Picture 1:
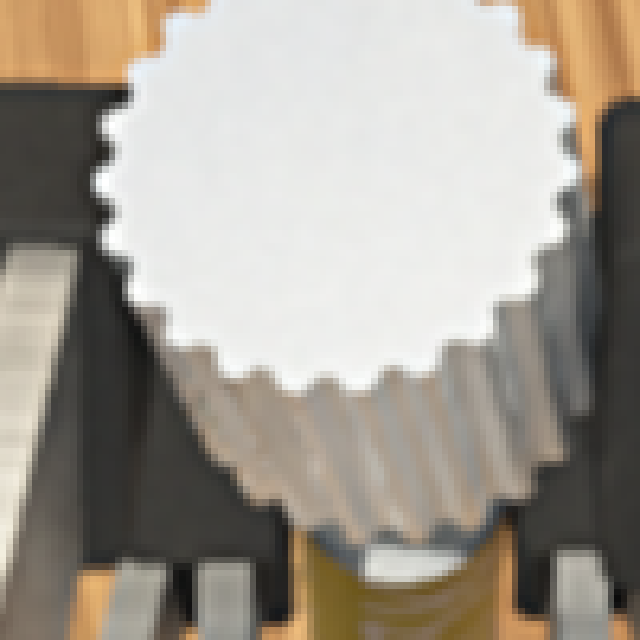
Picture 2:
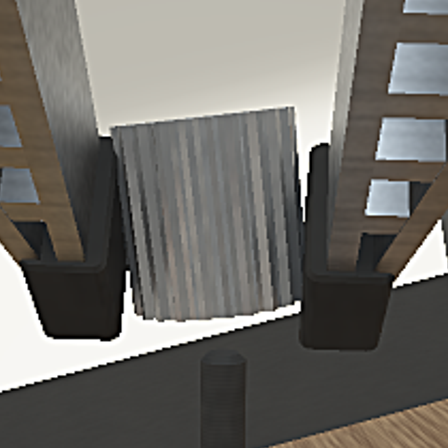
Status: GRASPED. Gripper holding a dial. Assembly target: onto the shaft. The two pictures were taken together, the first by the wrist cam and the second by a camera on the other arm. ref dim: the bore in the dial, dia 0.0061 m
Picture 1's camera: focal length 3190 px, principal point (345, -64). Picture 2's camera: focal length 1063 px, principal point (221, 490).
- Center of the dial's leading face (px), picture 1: (393, 336)
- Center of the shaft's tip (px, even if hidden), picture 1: (396, 253)
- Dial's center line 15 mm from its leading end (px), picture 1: (352, 214)
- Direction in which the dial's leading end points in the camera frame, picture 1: [0.13, 0.47, 0.87]
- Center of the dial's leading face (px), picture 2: (221, 303)
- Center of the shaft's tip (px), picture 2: (223, 352)
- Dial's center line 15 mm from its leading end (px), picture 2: (207, 170)
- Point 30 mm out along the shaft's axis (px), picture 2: (224, 98)
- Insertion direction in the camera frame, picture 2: [-0.01, 0.94, 0.35]
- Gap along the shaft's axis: 0.0075 m
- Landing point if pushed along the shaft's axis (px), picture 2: (221, 366)
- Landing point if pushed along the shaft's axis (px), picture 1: (394, 389)
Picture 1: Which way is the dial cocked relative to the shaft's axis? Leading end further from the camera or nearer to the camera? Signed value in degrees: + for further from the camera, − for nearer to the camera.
-1
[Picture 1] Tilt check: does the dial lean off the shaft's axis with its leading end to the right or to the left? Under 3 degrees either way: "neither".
Right
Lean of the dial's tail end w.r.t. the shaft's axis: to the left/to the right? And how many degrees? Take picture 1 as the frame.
6 degrees left
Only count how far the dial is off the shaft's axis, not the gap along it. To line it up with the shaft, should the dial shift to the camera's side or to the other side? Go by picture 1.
the other side
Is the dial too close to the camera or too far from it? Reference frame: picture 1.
Too close
